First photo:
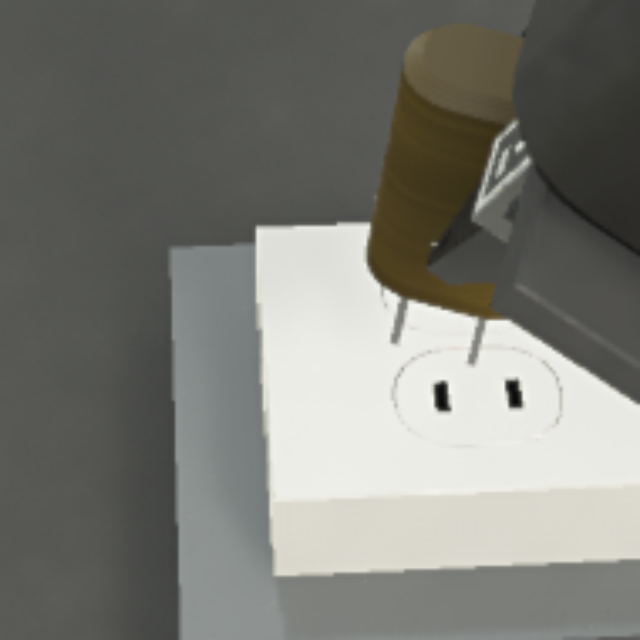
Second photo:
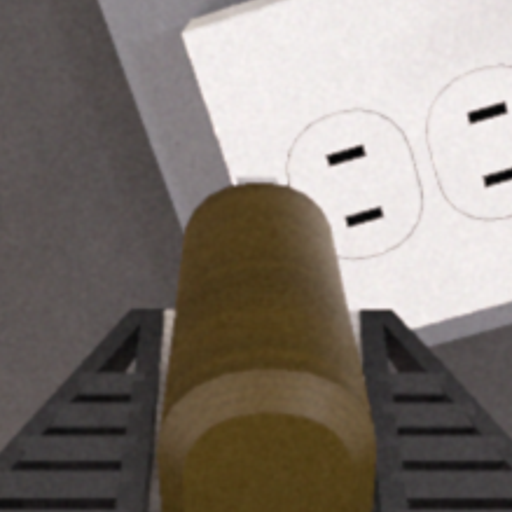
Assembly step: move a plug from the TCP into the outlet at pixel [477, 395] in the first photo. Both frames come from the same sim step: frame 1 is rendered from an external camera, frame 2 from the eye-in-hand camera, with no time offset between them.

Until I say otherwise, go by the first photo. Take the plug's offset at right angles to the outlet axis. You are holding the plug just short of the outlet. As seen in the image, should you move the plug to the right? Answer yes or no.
Yes

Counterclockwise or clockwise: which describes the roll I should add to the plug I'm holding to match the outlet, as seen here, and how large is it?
Counterclockwise, 18°.

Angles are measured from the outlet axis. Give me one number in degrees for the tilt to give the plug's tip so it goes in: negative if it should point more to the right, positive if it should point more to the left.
-7°

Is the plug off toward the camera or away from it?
toward

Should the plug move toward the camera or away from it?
away

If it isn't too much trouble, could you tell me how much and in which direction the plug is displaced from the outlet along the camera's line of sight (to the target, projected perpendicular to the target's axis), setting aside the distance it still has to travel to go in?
17.4 mm toward the camera
